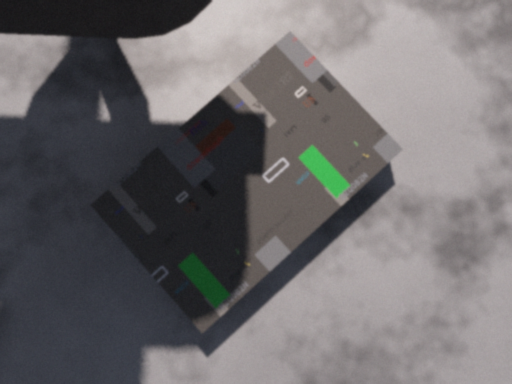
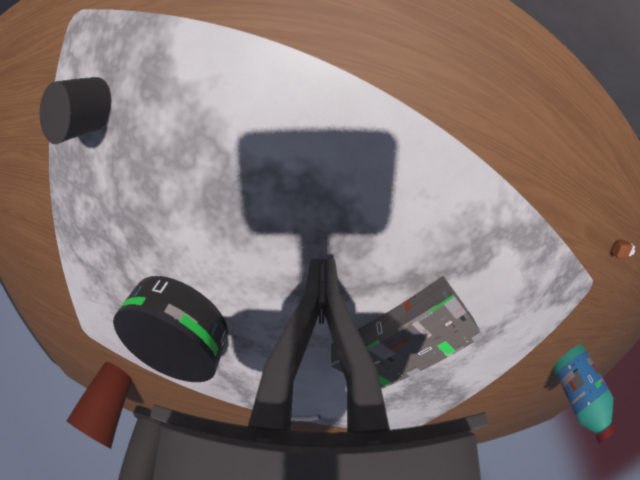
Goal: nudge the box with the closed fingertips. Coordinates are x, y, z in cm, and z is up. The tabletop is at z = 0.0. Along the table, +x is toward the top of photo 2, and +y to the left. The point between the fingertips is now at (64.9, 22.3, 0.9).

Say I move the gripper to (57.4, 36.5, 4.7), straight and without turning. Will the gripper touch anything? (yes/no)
yes

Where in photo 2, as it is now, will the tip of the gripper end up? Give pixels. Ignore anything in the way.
(137, 369)
